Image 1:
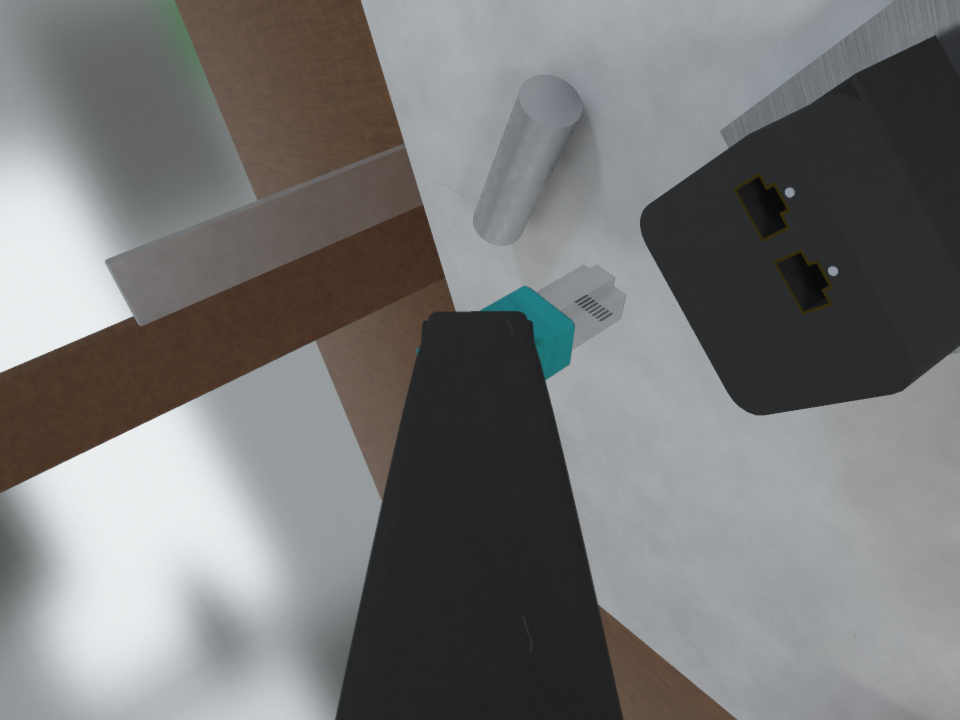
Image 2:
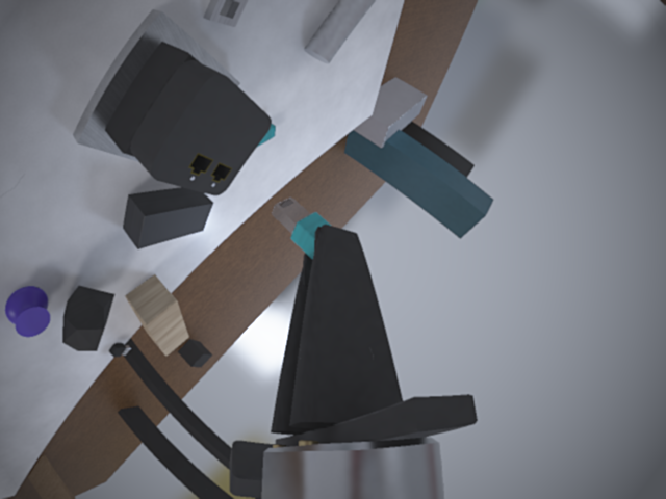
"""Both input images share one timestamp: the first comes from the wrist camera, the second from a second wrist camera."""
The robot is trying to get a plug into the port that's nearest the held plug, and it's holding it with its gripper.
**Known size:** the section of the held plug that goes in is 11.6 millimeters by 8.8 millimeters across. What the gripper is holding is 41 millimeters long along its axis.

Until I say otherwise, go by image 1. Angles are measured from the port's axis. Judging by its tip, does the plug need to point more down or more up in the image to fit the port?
down

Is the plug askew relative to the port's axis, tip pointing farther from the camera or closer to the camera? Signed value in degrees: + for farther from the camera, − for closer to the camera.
3

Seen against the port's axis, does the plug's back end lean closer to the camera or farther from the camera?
closer

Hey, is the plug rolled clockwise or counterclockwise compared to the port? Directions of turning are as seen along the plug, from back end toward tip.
counterclockwise

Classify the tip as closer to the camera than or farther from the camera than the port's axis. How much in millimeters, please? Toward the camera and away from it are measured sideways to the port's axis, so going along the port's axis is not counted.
5.9 mm farther

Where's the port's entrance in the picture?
(761, 208)

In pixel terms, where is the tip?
(603, 291)

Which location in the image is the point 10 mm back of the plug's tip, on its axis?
(567, 312)

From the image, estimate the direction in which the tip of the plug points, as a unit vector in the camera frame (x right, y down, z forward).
[0.78, -0.47, 0.43]

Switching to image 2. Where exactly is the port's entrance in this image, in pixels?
(221, 171)

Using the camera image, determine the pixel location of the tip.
(281, 205)

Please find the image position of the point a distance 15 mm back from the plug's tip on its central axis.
(302, 224)

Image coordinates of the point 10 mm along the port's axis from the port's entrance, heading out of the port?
(233, 181)

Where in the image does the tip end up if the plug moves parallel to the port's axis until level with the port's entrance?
(228, 163)

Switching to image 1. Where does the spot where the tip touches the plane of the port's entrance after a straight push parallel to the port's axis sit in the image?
(741, 215)

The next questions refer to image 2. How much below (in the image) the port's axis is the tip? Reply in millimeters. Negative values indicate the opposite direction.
-6.0
